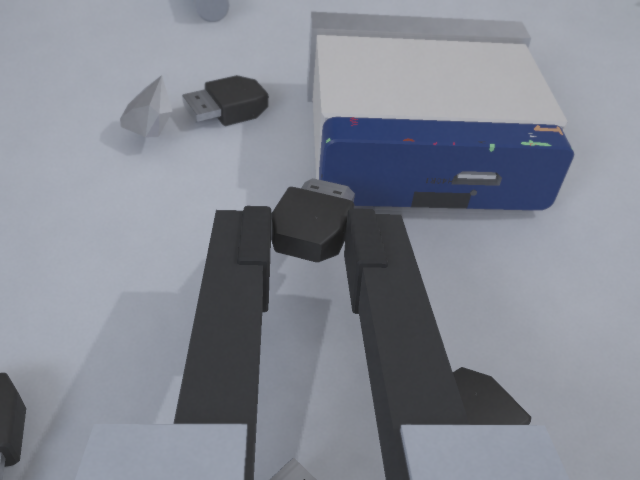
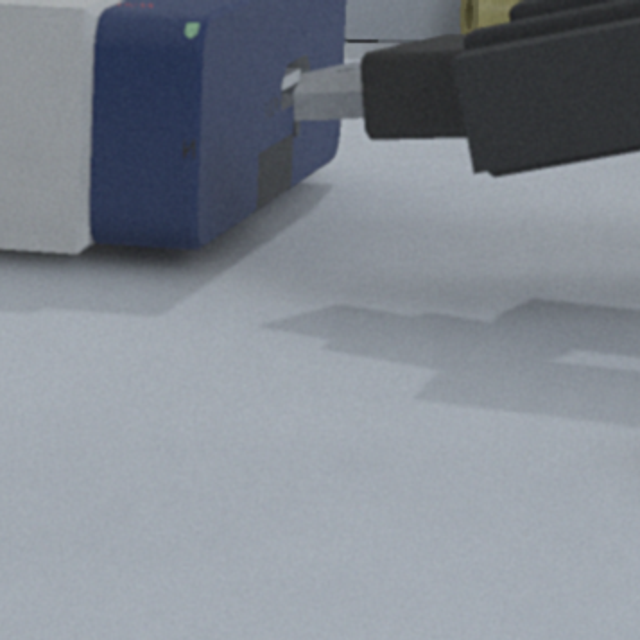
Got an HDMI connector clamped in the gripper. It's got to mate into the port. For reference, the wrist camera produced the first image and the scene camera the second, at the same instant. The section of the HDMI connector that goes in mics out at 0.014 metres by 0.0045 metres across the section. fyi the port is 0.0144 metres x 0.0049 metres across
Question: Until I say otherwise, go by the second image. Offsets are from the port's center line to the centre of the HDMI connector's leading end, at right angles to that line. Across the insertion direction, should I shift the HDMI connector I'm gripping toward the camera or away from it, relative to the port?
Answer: I should shift it away from the camera.
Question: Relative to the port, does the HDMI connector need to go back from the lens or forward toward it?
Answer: Back from the lens, 44.8 mm.
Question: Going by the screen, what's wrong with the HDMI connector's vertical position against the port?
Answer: It's low
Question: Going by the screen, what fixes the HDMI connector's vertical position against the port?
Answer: Bring it higher
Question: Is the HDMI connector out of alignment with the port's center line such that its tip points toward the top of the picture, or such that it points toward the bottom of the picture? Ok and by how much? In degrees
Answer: Down, 4°
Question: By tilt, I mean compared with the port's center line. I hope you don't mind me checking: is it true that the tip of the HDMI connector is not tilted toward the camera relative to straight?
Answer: Yes
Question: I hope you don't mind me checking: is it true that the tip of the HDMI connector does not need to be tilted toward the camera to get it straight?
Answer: No
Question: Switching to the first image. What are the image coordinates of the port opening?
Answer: (477, 178)
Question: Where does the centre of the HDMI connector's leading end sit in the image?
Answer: (329, 188)
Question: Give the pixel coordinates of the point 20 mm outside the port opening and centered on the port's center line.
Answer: (493, 225)
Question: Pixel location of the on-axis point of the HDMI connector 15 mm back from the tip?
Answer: (313, 219)
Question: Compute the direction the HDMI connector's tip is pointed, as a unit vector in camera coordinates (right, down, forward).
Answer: [0.29, -0.57, 0.77]
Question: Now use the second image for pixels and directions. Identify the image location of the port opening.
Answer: (296, 80)
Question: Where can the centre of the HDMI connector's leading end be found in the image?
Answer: (327, 89)
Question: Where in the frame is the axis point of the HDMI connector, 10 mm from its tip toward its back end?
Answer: (413, 87)
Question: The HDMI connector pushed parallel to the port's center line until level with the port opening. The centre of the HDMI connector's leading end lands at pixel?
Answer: (203, 83)
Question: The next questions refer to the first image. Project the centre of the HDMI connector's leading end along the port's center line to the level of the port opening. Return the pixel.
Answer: (327, 159)
